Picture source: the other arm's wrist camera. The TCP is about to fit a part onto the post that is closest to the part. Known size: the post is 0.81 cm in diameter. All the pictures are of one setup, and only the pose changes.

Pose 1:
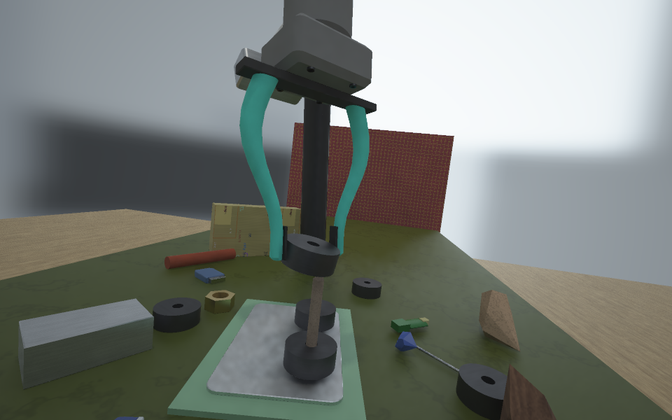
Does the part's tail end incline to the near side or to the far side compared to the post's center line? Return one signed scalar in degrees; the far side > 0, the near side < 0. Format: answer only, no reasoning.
-3
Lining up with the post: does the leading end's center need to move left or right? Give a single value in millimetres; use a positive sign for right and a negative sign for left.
9
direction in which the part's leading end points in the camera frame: [-0.30, 0.94, 0.13]

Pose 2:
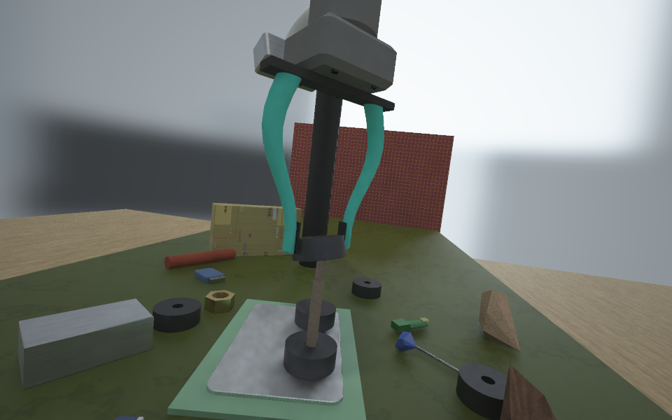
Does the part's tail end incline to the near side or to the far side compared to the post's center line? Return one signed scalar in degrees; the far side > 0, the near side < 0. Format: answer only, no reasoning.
8
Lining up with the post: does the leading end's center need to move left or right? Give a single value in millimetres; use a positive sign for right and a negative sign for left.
1
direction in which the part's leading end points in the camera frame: [0.07, 1.00, -0.05]

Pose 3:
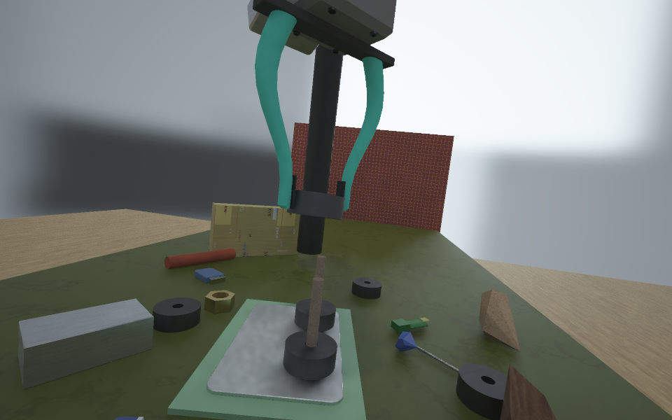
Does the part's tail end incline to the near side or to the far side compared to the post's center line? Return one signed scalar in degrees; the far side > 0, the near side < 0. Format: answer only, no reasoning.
7
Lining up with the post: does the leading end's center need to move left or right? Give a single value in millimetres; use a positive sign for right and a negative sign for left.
8
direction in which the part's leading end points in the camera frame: [-0.14, 0.99, -0.03]

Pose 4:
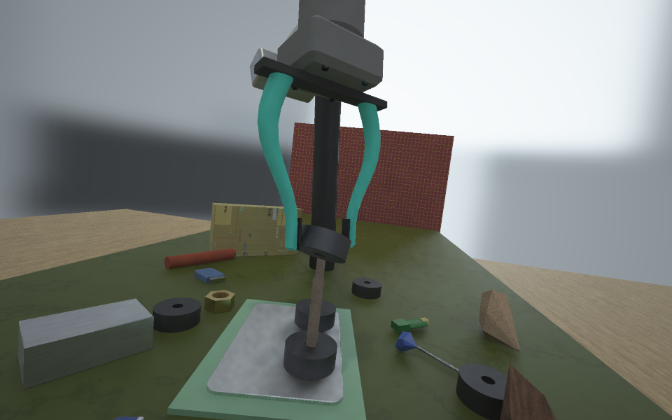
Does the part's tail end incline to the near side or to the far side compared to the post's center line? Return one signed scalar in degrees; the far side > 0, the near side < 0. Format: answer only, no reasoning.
23
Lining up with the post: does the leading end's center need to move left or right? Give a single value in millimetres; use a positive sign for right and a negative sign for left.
1
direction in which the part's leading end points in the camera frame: [-0.29, 0.91, -0.30]
